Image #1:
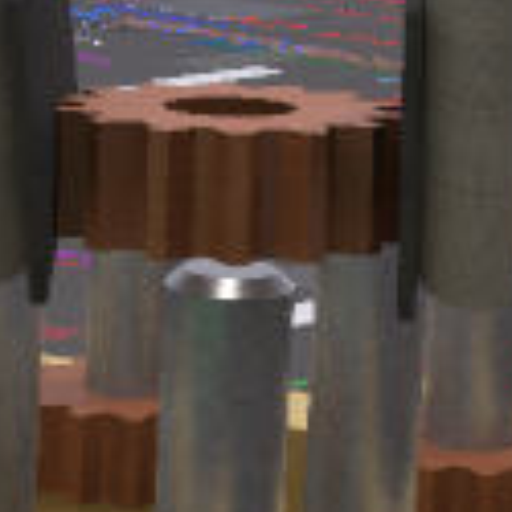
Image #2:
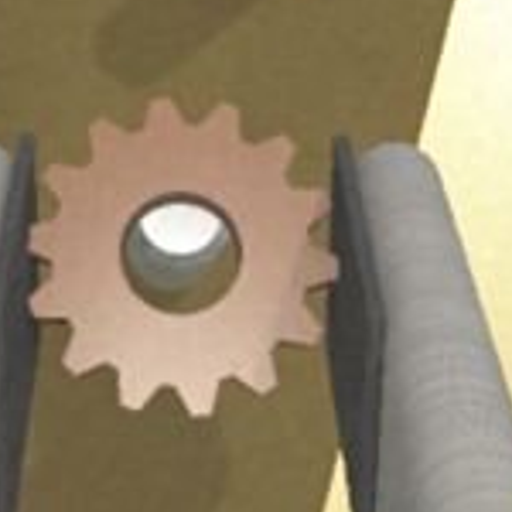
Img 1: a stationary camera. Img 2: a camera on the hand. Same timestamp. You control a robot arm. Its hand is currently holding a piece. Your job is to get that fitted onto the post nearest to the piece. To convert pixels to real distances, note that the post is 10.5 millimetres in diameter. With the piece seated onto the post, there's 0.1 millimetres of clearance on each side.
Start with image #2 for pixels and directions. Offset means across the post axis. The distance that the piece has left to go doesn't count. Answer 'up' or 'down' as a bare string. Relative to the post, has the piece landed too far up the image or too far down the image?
down
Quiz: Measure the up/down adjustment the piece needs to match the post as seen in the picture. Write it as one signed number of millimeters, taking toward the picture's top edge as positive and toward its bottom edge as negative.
+5 mm
